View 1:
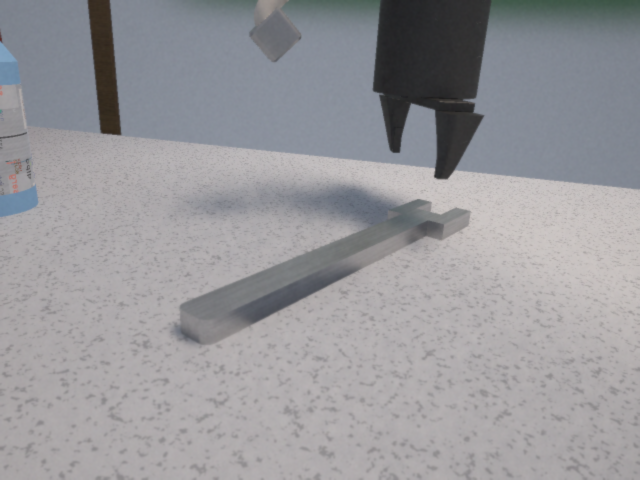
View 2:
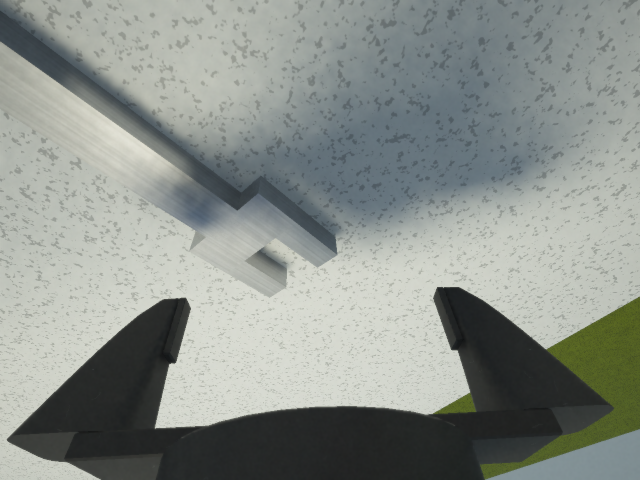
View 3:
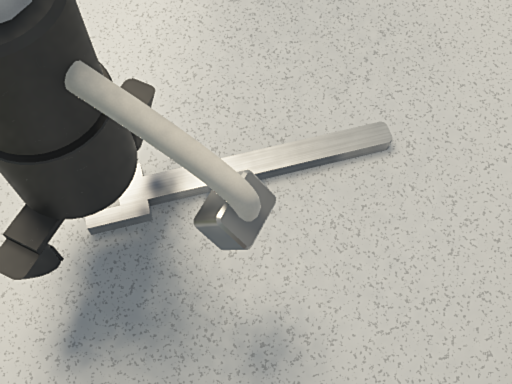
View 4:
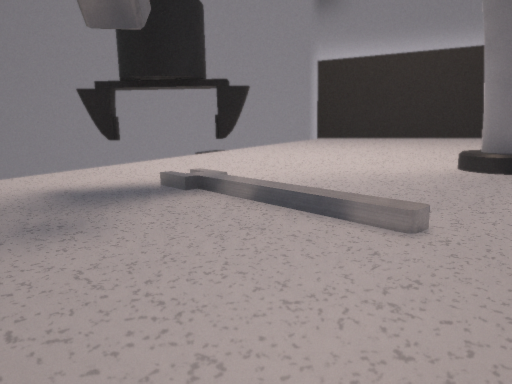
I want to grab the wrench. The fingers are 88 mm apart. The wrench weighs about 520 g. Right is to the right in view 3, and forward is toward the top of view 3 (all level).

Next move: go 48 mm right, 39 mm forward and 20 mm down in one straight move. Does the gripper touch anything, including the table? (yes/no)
no
